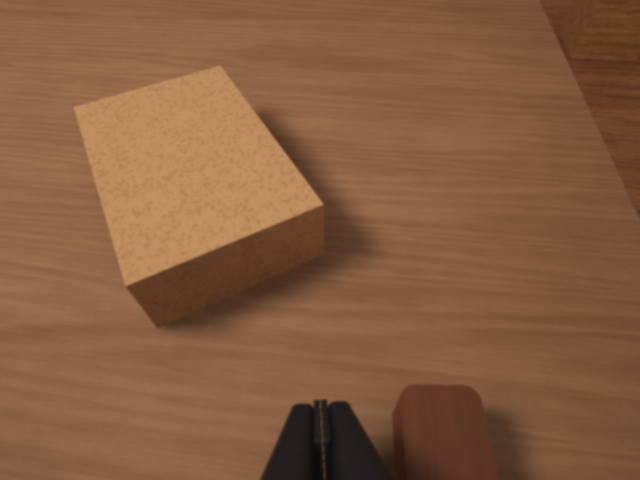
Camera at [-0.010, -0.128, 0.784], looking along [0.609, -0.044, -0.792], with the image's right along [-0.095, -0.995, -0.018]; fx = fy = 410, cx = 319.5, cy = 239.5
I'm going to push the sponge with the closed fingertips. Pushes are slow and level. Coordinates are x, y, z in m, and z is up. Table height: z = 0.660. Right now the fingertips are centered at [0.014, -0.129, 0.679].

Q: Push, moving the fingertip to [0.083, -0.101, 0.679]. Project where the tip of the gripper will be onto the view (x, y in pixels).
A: [220, 218]

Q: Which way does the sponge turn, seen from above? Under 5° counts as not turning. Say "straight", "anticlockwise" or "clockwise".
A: straight
